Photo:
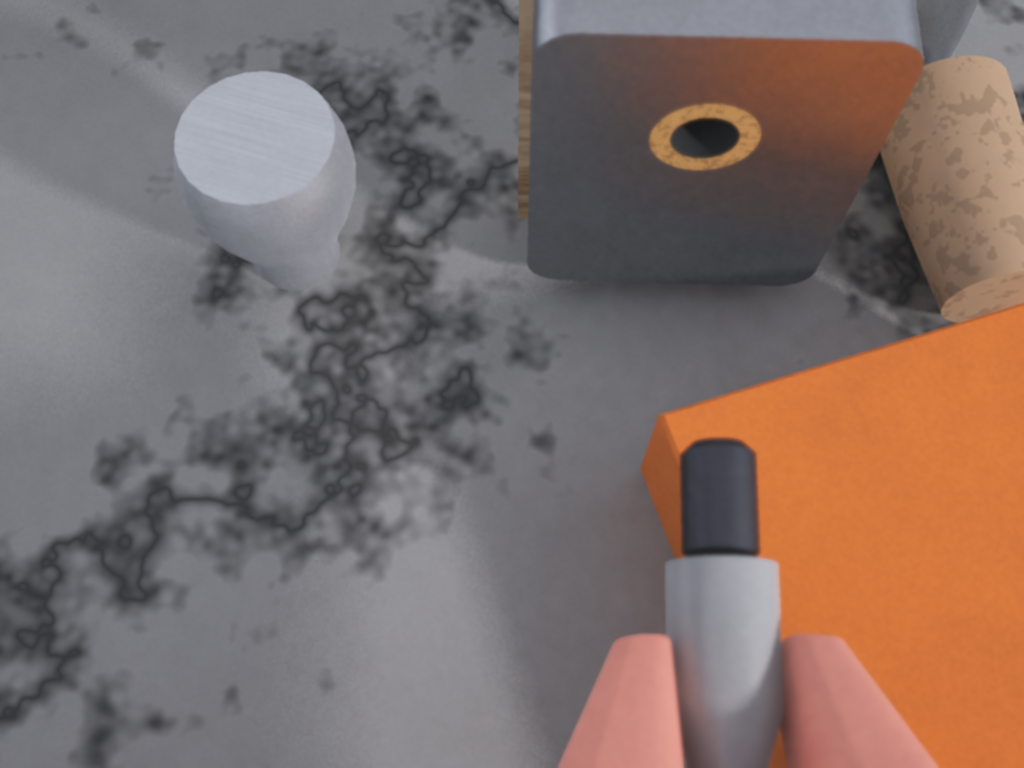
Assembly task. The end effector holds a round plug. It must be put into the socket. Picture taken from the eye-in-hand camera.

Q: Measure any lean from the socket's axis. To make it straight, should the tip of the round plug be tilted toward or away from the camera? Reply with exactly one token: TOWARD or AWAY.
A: AWAY
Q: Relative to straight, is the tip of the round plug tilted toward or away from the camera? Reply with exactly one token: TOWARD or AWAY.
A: TOWARD
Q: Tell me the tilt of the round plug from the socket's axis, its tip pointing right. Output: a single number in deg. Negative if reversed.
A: 1
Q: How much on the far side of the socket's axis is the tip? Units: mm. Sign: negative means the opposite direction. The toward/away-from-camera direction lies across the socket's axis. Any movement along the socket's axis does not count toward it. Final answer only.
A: 0
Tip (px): (717, 444)
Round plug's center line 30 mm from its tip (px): (725, 712)
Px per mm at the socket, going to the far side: 4.5
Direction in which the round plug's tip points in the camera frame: [0.03, -0.95, 0.30]
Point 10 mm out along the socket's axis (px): (707, 203)
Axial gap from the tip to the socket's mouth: 43 mm
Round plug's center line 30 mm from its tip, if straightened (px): (729, 711)
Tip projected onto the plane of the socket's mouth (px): (704, 138)
